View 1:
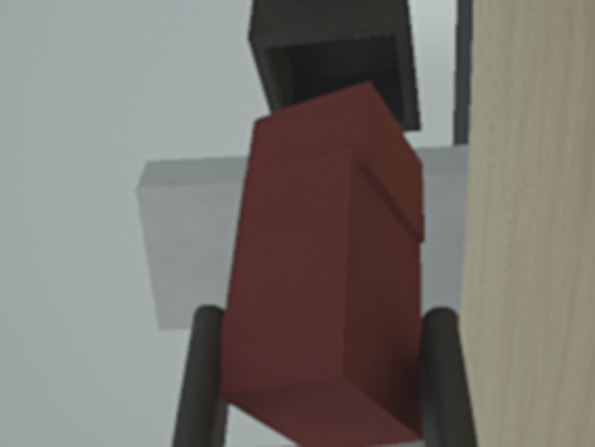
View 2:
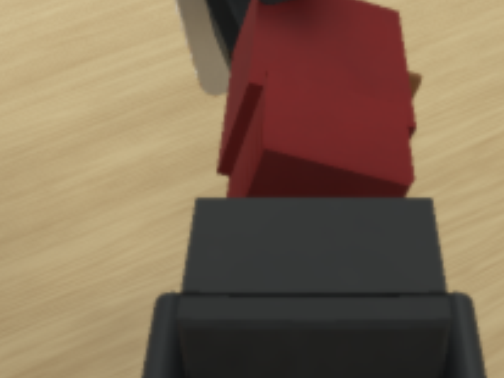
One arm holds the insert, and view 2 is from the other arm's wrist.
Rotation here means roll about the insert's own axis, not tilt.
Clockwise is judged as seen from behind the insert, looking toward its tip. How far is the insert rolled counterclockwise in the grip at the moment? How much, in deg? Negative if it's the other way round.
28
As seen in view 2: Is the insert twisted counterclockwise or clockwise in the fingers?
clockwise
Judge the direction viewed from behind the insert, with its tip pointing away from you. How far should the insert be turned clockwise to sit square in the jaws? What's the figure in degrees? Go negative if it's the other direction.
28
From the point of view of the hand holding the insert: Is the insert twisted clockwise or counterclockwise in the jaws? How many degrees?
28° counterclockwise
